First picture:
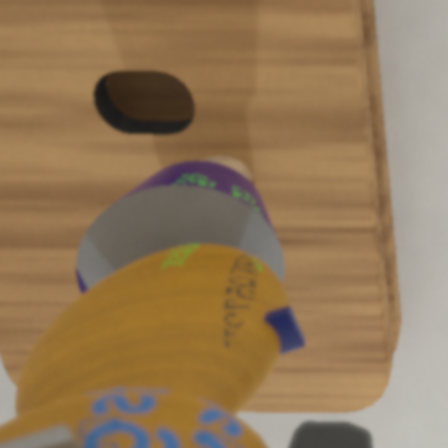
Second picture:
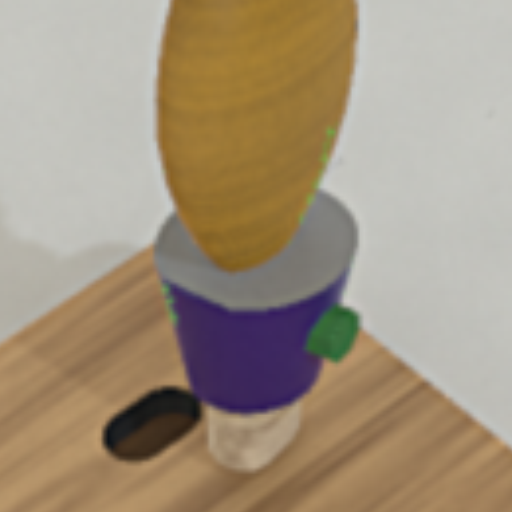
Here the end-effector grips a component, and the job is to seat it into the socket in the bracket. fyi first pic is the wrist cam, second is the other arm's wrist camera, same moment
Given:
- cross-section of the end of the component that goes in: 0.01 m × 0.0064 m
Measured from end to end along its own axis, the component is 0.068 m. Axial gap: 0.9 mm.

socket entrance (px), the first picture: [144, 103]
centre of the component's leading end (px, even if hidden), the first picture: [208, 186]
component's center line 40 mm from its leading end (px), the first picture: [149, 373]
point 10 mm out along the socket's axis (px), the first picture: [112, 140]
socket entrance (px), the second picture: [152, 423]
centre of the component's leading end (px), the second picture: [254, 439]
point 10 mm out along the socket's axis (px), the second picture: [138, 349]
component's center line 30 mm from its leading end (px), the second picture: [258, 148]
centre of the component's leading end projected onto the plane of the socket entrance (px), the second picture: [254, 445]
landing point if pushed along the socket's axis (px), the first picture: [210, 183]
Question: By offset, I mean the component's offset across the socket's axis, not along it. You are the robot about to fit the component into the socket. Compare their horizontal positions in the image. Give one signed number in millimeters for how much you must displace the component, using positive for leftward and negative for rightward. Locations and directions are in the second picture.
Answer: +9 mm
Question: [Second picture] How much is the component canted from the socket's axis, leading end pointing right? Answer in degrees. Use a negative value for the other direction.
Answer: -6
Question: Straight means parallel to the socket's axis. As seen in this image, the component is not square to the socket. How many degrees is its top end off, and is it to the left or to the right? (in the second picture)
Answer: 6 degrees, to the right
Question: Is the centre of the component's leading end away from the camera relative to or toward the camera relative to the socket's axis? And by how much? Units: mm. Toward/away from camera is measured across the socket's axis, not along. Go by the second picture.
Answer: toward, 4 mm
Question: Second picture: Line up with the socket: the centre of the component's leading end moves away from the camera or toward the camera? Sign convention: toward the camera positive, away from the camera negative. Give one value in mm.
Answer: -4
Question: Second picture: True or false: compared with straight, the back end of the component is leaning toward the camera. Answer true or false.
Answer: false
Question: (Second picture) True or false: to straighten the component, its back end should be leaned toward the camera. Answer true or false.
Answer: true
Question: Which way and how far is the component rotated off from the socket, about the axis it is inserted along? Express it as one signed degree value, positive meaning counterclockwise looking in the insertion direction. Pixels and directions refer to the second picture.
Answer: +15°
